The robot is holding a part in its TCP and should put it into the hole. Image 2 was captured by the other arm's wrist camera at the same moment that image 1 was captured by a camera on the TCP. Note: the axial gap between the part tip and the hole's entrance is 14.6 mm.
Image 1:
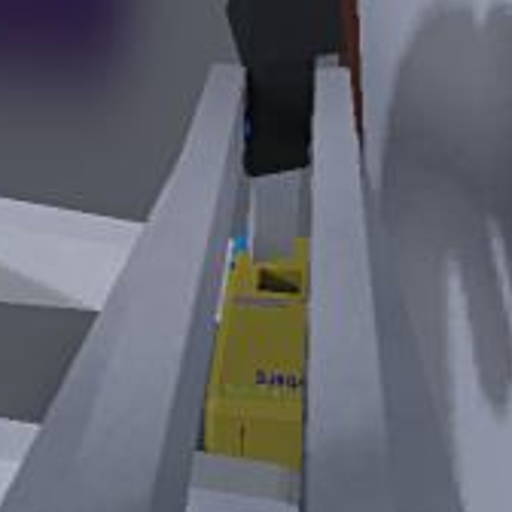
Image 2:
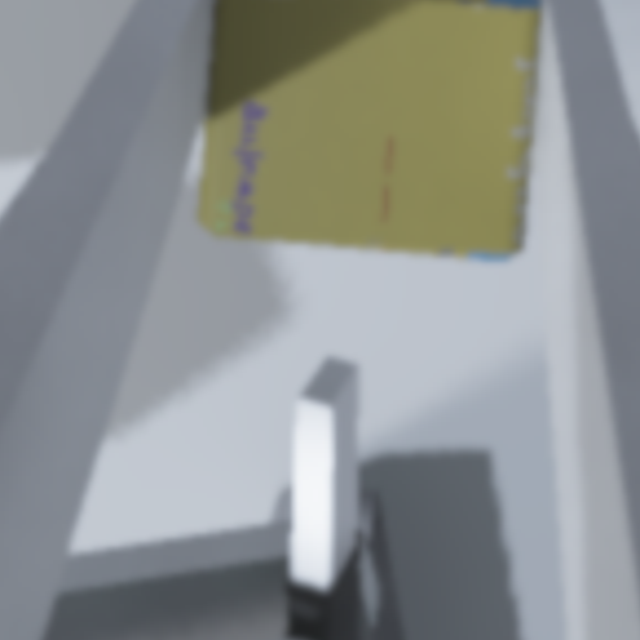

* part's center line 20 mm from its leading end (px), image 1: [278, 135]

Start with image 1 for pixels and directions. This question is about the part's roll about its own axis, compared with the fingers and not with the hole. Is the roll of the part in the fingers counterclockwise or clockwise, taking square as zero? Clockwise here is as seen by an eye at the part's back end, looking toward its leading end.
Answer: counterclockwise
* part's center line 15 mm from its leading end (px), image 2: [325, 552]
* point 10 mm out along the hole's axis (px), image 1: [282, 232]
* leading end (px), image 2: [329, 379]
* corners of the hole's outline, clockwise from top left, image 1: [260, 267], [302, 270], [299, 293], [257, 289]
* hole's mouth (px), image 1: [279, 280]
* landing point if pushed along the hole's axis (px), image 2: [341, 210]
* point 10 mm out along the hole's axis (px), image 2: [410, 325]
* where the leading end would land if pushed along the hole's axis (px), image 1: [267, 323]

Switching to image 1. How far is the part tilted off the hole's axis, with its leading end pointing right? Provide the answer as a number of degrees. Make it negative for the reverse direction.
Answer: -1

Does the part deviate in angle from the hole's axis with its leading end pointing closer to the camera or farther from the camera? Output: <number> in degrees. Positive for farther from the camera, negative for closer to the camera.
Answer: -3
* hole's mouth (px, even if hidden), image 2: [418, 210]

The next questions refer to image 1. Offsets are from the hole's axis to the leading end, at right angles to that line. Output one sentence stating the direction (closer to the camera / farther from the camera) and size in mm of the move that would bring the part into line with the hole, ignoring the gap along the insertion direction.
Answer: Move it 7 mm farther from the camera.

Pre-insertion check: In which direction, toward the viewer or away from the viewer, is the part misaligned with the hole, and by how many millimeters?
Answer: Toward the viewer, 7 mm

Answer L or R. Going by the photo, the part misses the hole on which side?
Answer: L

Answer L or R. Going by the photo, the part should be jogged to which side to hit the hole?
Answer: R

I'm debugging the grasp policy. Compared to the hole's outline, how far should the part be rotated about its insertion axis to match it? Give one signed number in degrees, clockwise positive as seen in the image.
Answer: 20°

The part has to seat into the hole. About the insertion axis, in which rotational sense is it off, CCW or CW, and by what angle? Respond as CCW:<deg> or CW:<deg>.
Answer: CCW:20
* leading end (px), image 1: [270, 250]

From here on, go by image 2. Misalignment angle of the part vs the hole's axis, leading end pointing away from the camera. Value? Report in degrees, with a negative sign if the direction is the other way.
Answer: -1

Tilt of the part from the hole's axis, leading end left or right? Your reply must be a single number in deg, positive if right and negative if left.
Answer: -3

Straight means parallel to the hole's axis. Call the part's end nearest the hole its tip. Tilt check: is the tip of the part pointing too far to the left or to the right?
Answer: left
